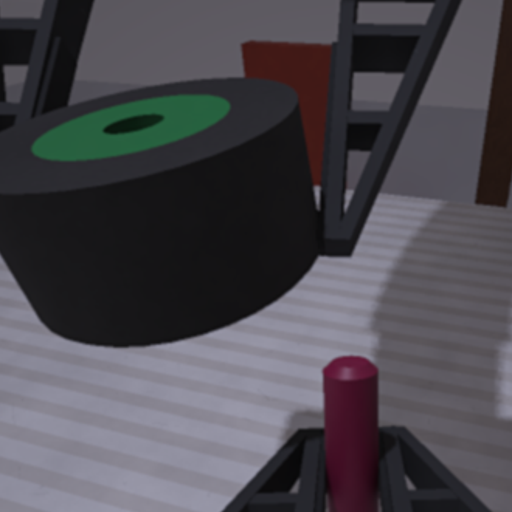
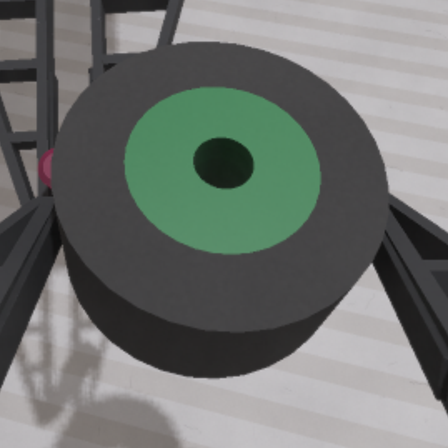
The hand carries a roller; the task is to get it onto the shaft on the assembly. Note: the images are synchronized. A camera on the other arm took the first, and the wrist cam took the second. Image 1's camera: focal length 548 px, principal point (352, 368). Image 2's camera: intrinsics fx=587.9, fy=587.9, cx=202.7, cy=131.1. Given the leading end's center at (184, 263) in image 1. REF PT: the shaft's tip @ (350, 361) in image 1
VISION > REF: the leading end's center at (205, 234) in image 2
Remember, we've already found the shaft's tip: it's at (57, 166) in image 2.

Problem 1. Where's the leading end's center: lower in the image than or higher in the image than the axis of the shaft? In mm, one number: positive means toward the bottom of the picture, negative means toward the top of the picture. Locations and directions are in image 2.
12
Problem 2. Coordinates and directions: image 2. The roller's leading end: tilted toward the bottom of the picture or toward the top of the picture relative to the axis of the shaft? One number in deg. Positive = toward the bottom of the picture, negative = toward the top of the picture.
21
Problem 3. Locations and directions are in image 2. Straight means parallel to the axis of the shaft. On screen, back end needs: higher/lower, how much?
Lower, 21°
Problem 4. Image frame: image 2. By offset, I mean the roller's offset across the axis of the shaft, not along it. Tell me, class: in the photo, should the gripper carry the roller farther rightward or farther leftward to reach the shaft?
It should carry it farther leftward.
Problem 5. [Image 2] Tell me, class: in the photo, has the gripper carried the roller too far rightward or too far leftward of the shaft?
It has carried it too far rightward.
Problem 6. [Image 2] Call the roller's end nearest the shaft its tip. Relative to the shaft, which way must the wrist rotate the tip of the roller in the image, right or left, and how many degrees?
Right, 5 degrees
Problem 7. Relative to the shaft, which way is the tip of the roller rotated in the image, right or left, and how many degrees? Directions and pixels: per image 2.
Left, 5 degrees
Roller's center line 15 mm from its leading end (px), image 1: (147, 160)
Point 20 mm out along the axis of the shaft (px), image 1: (346, 197)
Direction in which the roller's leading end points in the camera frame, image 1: [0.12, 0.76, 0.64]
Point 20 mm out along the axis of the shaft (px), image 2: (26, 136)
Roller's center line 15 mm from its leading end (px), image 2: (218, 181)
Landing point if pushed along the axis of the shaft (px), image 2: (203, 240)
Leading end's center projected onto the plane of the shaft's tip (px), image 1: (193, 334)
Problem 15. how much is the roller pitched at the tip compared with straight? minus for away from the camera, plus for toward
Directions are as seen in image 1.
-19°
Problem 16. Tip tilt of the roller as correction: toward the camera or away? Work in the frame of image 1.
As correction, the tip should be tilted 19° toward the camera.
